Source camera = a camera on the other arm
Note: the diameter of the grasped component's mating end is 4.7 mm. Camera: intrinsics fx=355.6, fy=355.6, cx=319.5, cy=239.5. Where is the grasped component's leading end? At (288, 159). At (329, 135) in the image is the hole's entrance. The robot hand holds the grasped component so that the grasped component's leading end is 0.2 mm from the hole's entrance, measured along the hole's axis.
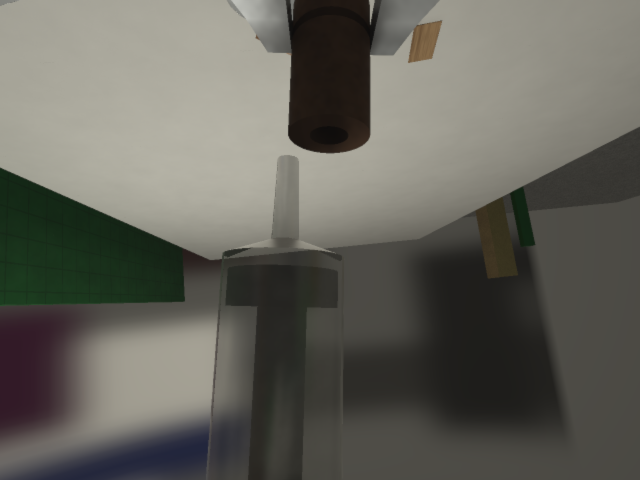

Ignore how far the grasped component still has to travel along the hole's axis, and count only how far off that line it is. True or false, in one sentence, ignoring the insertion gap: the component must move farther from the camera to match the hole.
False, it must not move farther from the camera.

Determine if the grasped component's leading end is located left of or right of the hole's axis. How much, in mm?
Left, 6.7 mm

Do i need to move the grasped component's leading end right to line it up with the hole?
Yes

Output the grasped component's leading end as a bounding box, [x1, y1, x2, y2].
[277, 155, 298, 163]

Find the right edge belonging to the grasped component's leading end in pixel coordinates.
(298, 159)

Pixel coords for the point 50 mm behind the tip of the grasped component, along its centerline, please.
(275, 462)

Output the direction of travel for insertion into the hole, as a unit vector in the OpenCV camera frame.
[0.02, -0.98, 0.18]

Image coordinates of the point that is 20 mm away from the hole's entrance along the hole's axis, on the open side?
(326, 263)

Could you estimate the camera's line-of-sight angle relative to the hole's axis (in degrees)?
63 degrees

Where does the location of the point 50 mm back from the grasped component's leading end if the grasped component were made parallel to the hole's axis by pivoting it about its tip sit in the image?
(275, 462)

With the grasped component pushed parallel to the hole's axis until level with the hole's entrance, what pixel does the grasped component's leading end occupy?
(288, 158)
